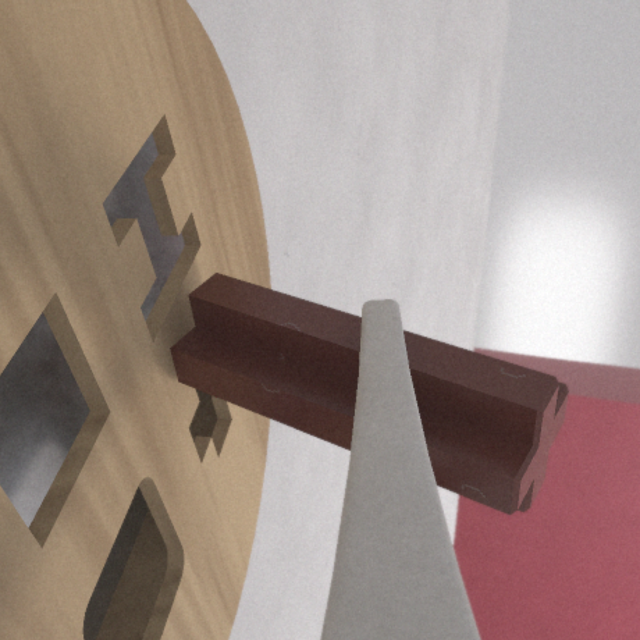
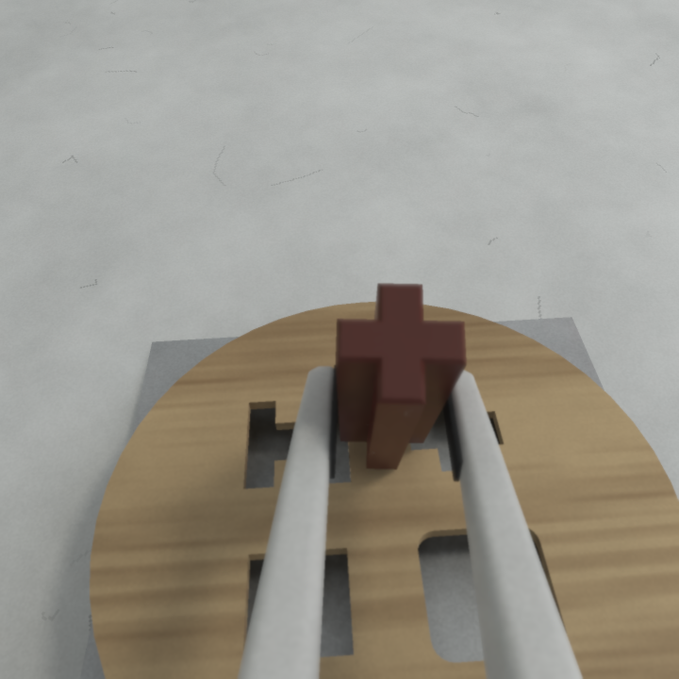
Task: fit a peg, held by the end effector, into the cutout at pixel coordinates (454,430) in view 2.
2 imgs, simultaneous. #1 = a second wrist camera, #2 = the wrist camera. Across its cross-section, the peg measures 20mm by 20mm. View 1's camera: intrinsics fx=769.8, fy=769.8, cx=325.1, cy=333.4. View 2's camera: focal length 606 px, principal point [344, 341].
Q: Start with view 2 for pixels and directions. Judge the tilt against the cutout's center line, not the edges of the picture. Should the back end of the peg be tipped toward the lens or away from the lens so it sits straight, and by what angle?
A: Away from the lens, 20.8°

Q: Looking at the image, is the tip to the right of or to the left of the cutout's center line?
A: left

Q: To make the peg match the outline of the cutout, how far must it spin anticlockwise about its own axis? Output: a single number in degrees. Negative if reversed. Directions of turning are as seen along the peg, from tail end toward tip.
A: +5.0

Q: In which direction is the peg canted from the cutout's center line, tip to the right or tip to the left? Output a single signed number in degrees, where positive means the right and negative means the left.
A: -4.6

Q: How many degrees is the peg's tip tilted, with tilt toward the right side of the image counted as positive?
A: -4.6°

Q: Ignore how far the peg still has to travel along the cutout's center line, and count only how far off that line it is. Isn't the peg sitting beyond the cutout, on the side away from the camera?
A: No

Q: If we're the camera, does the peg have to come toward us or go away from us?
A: away from us

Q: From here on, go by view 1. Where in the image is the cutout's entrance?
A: [213, 399]

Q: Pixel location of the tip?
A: [209, 330]

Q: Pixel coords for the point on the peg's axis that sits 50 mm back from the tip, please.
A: [483, 427]

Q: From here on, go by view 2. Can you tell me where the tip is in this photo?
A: [381, 428]

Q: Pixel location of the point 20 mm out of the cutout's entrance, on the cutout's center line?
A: [463, 379]

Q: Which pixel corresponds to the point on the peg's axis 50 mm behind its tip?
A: [396, 359]

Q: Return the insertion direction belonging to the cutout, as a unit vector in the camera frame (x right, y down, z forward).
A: [0.03, 0.68, 0.74]

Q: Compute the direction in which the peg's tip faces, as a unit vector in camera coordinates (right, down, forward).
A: [0.01, 0.36, 0.93]

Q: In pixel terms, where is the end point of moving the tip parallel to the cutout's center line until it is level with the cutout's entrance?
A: [381, 436]

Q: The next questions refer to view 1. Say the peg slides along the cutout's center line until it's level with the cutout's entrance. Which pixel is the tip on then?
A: [189, 329]

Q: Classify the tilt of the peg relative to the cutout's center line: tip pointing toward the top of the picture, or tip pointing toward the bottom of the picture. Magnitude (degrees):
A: up, 15.0°
